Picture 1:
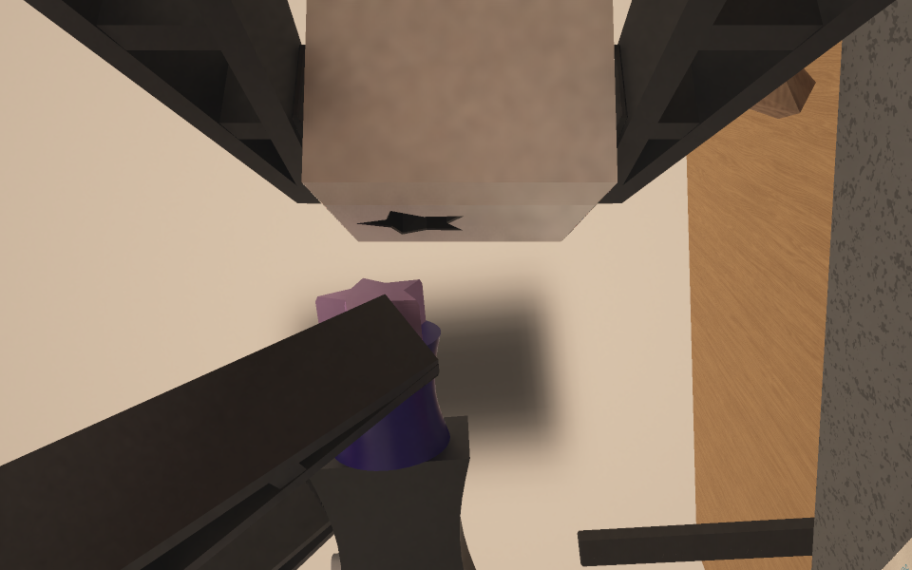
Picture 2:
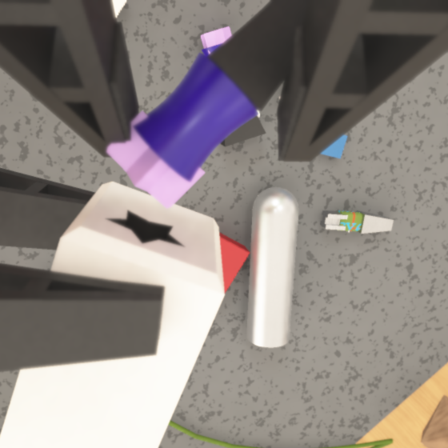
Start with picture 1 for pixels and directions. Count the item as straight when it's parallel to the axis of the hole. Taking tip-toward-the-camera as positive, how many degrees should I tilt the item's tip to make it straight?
-23 degrees
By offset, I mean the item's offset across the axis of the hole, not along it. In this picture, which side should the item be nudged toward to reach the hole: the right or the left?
It should be nudged toward the right.
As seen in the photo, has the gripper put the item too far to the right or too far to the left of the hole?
It has put it too far to the left.
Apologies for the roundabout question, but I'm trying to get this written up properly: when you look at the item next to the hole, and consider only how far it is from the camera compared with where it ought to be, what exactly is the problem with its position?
It's too close to the camera
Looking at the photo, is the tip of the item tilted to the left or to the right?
To the left.
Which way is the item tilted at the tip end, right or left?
Left
